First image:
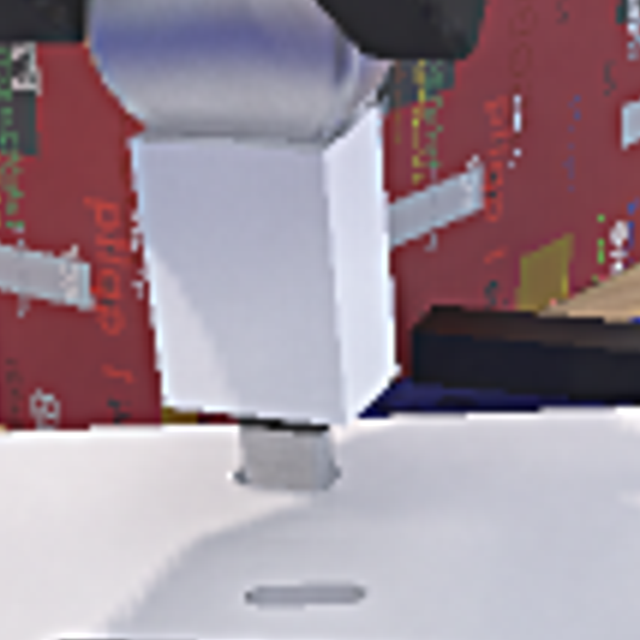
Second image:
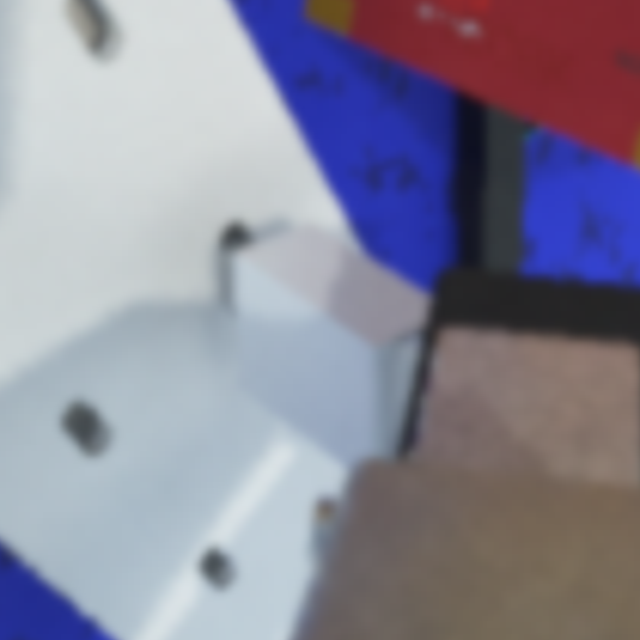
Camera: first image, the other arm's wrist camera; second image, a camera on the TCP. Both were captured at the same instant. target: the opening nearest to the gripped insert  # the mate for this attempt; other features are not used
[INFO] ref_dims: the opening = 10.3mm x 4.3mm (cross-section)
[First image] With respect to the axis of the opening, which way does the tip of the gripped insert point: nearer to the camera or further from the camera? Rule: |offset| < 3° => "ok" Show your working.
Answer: If it were straight, the gripped insert would be seen about 69° from end-on
It's seen about 64° from end-on
Its back end leans 69 - 64 = 5° nearer to the camera, so its tip points further from the camera
=> further
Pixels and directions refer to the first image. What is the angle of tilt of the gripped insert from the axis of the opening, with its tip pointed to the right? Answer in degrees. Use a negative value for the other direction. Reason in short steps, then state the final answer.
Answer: Tip at (289, 481)
30 mm back along its center line: (256, 152)
If it were straight, that would be at (289, 140)
The difference has a component of 32.6 px to the left
At about 11.83 px/mm, that's 32.6 / 11.83 = 2.8 mm
Its back end leans asin(2.8 / 30) = 5° that way, so its tip points to the right
=> 5
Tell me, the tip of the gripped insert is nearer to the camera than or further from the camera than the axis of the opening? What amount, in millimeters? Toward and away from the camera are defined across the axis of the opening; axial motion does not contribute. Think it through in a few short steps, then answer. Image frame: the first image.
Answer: The first image: tip at (289, 481), opening at (286, 474)
The second image: tip at (228, 273), opening at (241, 251)
Let g be the gap along the axis, d the offset away from the first image's camera, and s the offset to the right in the first image
s ≈ 0.3 mm
In the first image it looks -0.6 mm out along the axis: 0.93 g + 0.36 d = -0.6
In the second image it looks 3.0 mm across the axis (down is positive): -0.93 d + 0.36 s = 3.0
Solving: g = 0.6 mm, d = -3.1 mm
=> nearer, 3.1 mm
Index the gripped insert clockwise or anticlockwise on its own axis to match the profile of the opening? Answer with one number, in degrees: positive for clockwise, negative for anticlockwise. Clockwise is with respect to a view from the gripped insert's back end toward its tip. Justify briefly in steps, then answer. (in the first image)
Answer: Across its tip, its midline runs from (248, 476) to (331, 486)
Matched to the opening, that would run from (243, 487) to (335, 475)
So it's rolled about 30° clockwise
=> -30
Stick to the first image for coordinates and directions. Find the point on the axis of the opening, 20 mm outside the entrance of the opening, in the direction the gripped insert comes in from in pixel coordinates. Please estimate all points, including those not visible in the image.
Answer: (285, 256)
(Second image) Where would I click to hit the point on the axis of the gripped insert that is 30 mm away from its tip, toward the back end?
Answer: (396, 390)
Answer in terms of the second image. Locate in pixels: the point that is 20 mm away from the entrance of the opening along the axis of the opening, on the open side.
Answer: (365, 322)
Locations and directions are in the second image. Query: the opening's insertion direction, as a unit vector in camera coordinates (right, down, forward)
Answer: [-0.75, -0.41, 0.52]
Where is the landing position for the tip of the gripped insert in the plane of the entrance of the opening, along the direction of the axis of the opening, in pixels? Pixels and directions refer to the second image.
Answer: (225, 271)
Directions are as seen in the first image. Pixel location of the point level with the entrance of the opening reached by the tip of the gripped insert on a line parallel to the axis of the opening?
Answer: (289, 487)
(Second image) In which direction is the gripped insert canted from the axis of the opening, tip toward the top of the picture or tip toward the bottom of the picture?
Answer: up
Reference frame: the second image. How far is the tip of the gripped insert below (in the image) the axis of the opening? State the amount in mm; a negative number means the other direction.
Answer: 3.0
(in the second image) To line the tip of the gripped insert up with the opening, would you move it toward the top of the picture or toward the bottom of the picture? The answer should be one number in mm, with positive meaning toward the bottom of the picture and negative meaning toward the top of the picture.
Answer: -3.0
